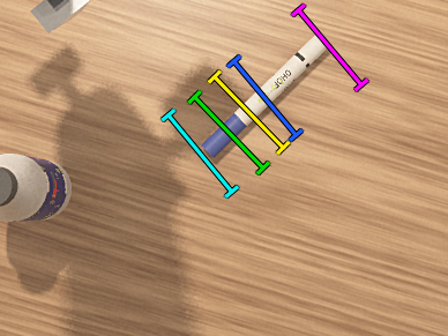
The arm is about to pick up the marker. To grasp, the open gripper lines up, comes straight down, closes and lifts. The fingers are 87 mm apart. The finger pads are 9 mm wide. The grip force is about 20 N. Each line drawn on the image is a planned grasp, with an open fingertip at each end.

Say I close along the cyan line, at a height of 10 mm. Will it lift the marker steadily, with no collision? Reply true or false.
false
